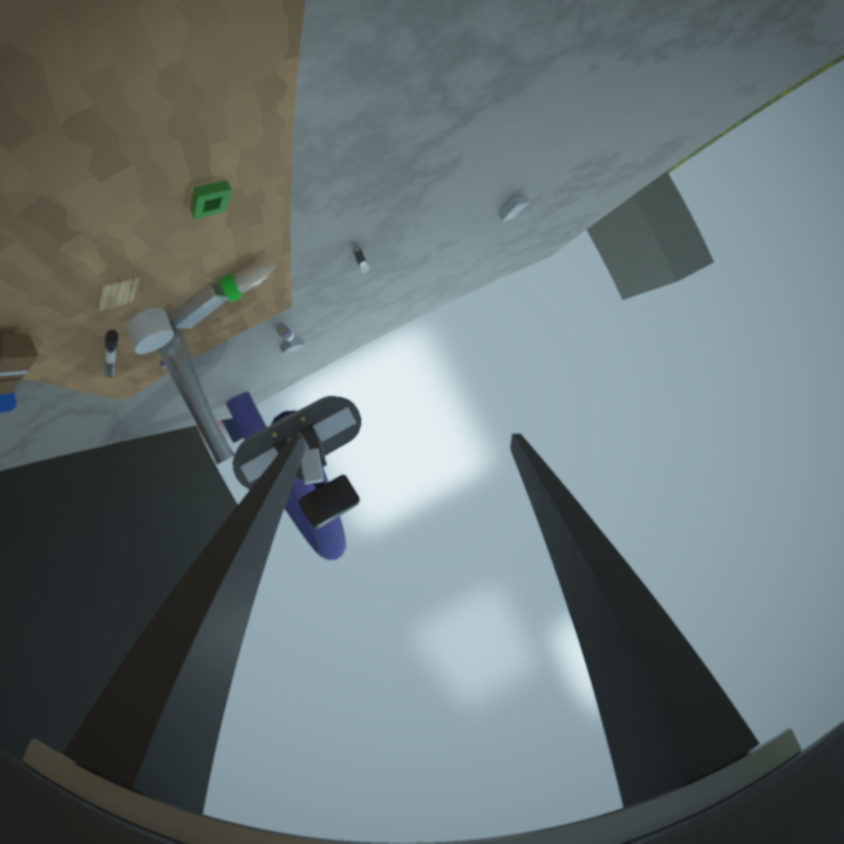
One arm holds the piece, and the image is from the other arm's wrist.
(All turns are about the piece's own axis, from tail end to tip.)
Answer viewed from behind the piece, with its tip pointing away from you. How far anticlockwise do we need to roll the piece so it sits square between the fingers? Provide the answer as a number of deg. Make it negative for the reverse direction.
-20
